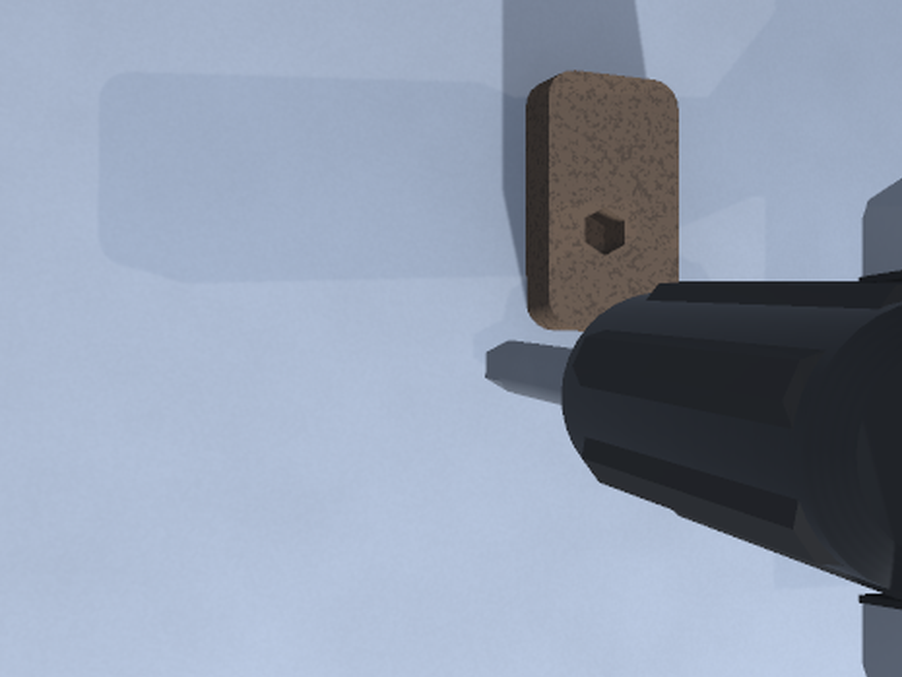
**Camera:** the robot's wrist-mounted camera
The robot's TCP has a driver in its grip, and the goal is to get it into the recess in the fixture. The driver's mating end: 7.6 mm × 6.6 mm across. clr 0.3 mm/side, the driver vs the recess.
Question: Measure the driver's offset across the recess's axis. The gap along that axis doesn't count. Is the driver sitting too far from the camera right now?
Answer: No
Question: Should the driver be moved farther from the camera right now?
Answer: Yes
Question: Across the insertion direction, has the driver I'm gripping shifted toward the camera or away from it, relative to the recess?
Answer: It has shifted toward the camera.
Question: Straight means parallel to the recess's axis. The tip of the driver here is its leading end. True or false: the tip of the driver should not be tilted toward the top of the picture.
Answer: True
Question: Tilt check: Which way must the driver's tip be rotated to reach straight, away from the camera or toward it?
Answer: The tip must be rotated 6.6° toward the camera.
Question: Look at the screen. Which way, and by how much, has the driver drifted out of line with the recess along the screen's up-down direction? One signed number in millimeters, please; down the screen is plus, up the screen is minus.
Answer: +17.8 mm
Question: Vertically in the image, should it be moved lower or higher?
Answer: Higher
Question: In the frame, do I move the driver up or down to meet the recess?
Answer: up
